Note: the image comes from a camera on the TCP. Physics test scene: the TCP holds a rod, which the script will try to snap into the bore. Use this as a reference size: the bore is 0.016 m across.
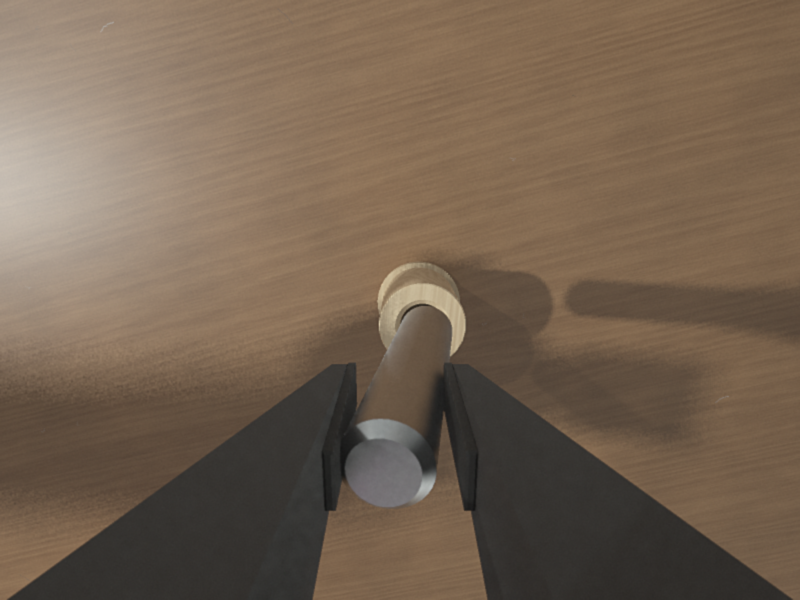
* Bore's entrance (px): (422, 326)
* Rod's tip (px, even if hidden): (427, 328)
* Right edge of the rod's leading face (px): (446, 326)
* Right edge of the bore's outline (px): (444, 322)
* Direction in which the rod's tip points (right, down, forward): [0.15, -0.24, 0.96]
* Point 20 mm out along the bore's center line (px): (425, 346)
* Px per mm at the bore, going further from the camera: 2.7
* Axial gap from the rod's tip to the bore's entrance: 21 mm
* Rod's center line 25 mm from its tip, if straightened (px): (433, 360)
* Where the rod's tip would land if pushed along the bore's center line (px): (423, 310)

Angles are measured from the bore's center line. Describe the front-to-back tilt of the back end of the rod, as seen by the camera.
Leaning toward the camera

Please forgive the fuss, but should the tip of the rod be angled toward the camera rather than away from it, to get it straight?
Yes

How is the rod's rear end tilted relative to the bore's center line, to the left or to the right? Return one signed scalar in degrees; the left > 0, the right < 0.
9

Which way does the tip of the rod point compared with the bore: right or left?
Right

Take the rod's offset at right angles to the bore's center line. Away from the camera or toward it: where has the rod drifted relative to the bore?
Toward it
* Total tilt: 9 degrees
